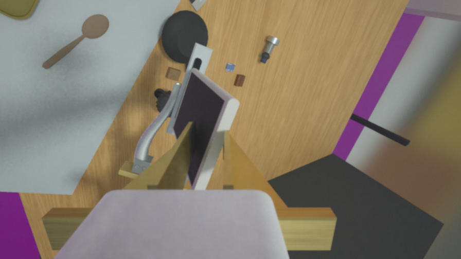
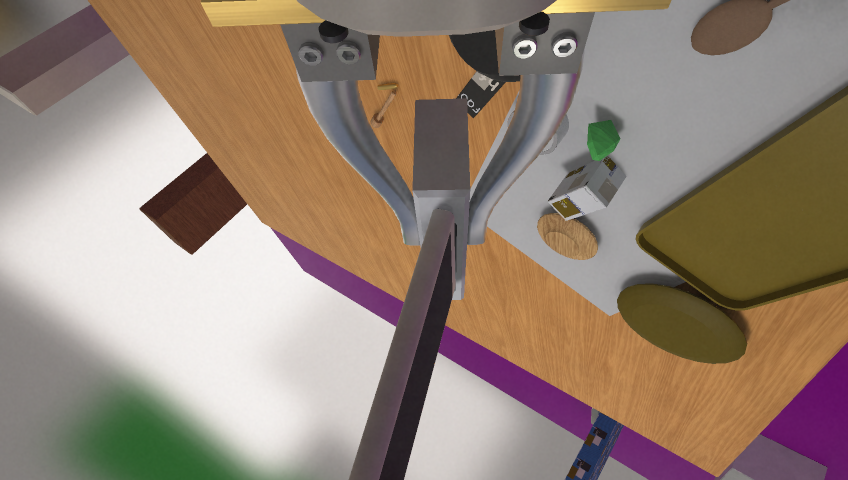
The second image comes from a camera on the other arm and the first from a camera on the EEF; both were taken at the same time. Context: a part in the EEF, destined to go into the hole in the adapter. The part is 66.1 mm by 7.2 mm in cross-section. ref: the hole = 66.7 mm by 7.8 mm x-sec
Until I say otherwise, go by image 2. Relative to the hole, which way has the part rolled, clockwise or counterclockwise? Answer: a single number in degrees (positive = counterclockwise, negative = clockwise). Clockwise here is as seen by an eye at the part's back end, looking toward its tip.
1

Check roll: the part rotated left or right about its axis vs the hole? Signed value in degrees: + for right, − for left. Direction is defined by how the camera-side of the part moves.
-1

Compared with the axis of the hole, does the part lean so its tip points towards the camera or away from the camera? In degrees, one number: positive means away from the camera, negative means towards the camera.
0

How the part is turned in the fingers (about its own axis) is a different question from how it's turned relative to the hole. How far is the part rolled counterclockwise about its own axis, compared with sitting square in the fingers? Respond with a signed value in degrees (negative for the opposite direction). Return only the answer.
-22

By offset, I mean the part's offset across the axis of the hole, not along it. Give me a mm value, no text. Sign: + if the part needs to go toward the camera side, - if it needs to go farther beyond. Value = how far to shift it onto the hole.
-9.9

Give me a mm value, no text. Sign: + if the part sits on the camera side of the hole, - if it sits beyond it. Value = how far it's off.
9.9
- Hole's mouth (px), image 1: (187, 90)
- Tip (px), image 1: (184, 100)
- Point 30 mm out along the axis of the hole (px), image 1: (185, 96)
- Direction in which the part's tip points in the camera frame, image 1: [-0.32, -0.38, 0.87]
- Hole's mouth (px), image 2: (446, 262)
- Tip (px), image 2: (445, 254)
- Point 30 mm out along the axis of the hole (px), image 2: (447, 337)
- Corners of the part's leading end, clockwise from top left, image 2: (432, 207), (454, 212), (455, 288), (439, 284)
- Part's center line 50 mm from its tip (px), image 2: (407, 388)
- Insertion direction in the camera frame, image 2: [0.02, -0.89, 0.45]
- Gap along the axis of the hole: 1.1 mm
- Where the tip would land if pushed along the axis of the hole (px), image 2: (445, 251)
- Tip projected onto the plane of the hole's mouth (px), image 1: (184, 100)
